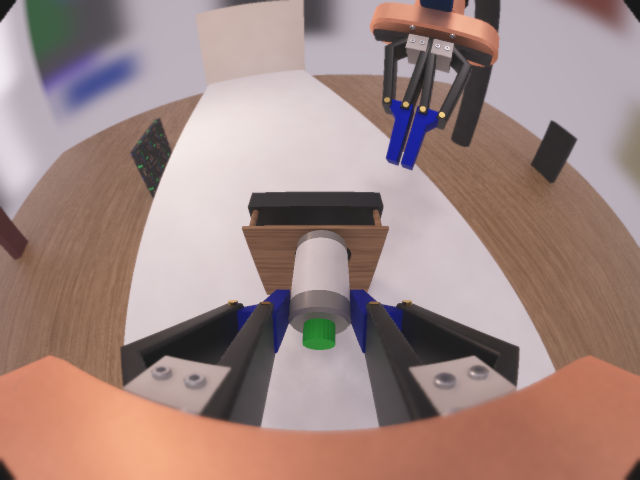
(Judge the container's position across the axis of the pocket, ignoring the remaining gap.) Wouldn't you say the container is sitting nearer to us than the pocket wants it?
Yes

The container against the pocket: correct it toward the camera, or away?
away

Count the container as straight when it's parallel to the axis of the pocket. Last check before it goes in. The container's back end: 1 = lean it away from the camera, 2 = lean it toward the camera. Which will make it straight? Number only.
1
